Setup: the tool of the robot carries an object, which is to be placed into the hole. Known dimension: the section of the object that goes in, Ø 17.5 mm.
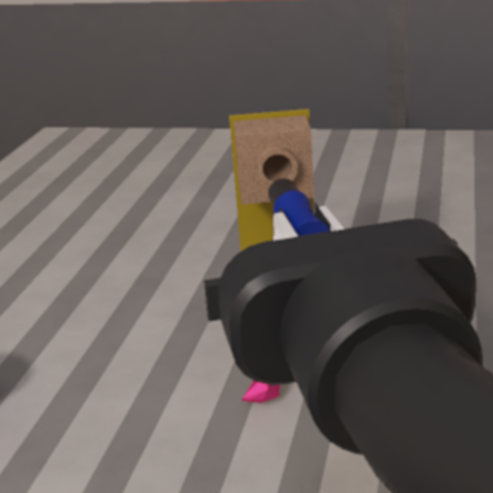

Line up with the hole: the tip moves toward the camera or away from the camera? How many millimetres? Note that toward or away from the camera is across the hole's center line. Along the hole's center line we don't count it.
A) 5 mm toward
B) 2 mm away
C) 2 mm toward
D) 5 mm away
A
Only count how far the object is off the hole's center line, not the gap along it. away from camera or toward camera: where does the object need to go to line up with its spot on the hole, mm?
toward camera, 5 mm
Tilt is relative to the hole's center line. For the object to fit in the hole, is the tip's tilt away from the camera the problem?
No
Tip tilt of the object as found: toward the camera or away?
As found, the tip is tilted 2.8° toward the camera.
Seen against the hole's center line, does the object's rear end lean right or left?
right
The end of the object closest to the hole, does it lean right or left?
It leans left.
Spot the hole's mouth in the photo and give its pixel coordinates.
(277, 168)
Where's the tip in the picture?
(281, 191)
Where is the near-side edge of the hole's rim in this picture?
(274, 155)
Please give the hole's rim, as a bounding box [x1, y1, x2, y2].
[262, 154, 292, 182]
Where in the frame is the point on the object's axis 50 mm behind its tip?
(303, 226)
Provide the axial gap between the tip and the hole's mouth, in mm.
24 mm
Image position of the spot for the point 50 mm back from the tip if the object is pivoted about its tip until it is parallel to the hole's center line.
(290, 226)
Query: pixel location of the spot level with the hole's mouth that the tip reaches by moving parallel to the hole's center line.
(278, 176)
